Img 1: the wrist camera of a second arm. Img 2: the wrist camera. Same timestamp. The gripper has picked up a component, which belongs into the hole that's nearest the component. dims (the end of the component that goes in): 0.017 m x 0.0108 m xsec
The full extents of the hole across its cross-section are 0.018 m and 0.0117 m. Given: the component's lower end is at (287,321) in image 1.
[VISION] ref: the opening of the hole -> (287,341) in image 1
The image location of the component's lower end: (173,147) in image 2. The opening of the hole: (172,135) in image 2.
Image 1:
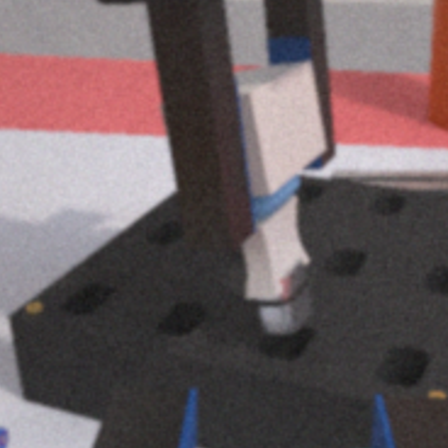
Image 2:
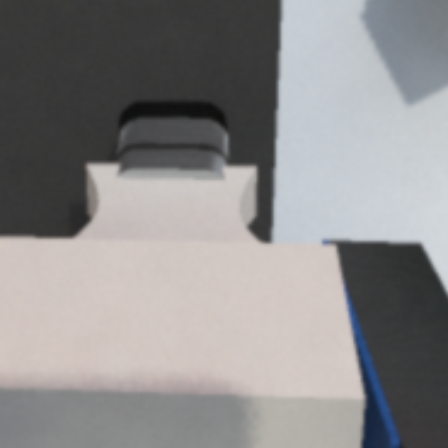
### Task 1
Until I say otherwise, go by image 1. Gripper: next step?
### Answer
Swing the component's rear end 9° right and 8° towards the camera, pivoting on its tip. Then slide it straight in.
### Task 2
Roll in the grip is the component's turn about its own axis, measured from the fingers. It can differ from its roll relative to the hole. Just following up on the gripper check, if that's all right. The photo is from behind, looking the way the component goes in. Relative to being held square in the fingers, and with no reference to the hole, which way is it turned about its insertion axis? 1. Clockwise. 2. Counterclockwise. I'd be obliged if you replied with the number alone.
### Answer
2
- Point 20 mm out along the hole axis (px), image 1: (286,277)
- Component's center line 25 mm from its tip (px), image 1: (270,235)
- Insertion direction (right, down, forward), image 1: [0.03, 0.91, 0.41]
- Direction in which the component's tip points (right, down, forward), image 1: [0.19, 0.94, 0.28]
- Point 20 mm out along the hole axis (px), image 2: (177,177)
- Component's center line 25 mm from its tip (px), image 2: (168,239)
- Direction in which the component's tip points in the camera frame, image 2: [0.06, -0.38, 0.92]
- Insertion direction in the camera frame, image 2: [0.00, -0.19, 0.98]
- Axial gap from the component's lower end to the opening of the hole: 6.5 mm
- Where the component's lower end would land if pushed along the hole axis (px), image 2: (172,134)
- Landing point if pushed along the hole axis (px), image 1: (288,341)
